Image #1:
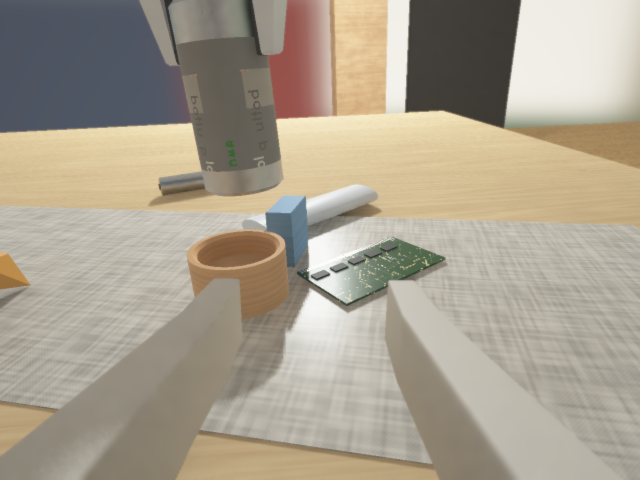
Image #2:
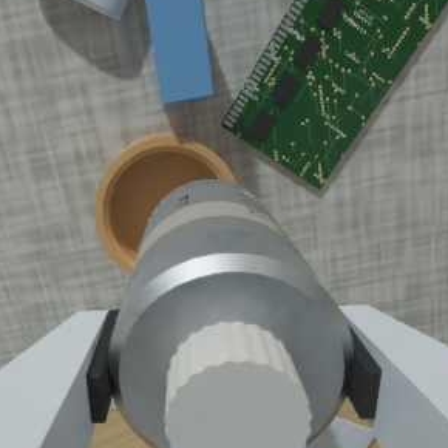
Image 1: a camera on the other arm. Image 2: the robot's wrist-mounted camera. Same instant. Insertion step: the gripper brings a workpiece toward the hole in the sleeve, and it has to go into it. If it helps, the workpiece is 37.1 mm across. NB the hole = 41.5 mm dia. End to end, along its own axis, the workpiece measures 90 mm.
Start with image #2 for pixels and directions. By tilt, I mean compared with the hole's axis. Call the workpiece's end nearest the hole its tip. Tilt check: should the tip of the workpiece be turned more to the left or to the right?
left
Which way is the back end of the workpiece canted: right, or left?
It's canted left.
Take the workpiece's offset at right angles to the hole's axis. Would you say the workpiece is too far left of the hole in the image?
No
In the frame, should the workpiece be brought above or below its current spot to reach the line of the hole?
Above
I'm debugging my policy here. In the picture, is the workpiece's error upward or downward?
Downward
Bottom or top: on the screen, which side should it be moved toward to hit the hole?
top
